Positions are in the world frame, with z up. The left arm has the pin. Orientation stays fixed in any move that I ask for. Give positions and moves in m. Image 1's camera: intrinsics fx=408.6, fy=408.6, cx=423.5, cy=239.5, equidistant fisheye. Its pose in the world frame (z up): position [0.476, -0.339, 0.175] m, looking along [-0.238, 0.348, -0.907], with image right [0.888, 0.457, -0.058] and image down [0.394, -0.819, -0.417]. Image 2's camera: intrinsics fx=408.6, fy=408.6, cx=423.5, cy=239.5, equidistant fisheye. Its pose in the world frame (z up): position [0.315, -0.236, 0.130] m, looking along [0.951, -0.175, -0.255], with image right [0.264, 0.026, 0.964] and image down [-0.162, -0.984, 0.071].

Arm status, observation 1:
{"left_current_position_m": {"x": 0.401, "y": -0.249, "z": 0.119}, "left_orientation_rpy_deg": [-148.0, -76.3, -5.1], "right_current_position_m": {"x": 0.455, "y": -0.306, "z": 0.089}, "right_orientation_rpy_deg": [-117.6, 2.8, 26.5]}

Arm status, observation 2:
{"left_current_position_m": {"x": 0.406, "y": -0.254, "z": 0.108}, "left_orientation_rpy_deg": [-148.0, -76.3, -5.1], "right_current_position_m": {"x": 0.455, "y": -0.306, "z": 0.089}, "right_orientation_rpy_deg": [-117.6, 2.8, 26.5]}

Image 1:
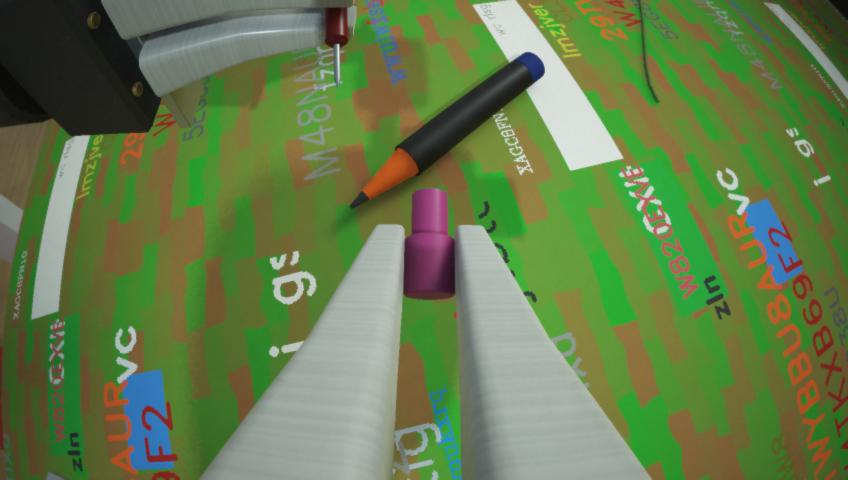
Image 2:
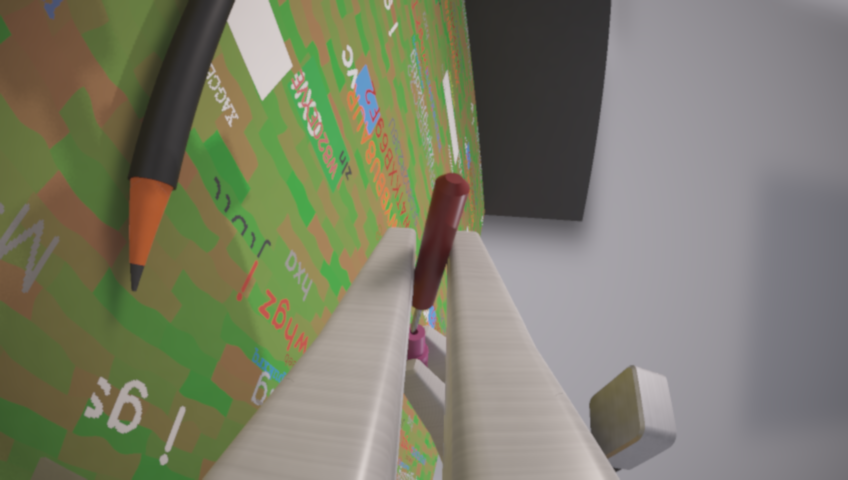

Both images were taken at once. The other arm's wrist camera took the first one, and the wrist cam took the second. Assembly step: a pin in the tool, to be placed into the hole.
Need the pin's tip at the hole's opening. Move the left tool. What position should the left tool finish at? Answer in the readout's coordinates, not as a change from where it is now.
{"x": 0.440, "y": -0.269, "z": 0.099}
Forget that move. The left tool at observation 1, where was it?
{"x": 0.401, "y": -0.249, "z": 0.119}
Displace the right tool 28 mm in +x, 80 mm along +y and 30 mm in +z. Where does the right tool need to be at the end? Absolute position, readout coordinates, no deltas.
{"x": 0.483, "y": -0.226, "z": 0.119}
